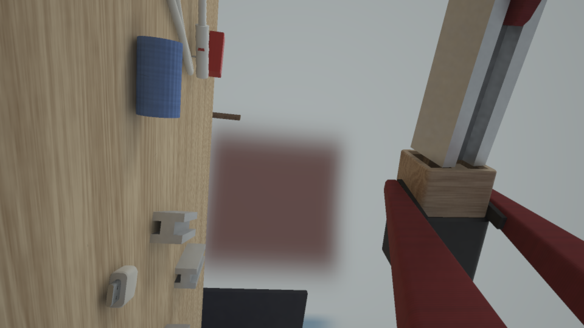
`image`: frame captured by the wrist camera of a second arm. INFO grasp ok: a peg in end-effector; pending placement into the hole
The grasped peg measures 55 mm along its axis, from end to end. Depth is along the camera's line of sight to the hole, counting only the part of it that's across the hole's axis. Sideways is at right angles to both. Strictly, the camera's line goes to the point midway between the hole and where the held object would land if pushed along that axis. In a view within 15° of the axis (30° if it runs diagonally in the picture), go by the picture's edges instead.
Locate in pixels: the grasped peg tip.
(445, 155)

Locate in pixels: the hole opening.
(445, 159)

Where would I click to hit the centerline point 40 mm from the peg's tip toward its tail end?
(484, 32)

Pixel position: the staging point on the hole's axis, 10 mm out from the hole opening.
(450, 131)

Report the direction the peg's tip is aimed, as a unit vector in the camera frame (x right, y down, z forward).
[-0.09, 0.91, 0.42]

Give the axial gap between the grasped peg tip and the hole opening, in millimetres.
1 mm

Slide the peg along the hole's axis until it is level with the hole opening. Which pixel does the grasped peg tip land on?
(445, 159)

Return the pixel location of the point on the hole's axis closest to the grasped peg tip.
(445, 155)

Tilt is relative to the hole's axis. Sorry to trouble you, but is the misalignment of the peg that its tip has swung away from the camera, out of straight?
Yes

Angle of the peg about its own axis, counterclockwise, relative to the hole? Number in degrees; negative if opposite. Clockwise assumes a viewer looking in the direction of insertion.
13.0

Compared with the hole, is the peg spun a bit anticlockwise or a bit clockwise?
anticlockwise

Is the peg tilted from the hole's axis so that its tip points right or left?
Left

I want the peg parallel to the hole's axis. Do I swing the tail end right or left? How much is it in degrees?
Left, 5.1°
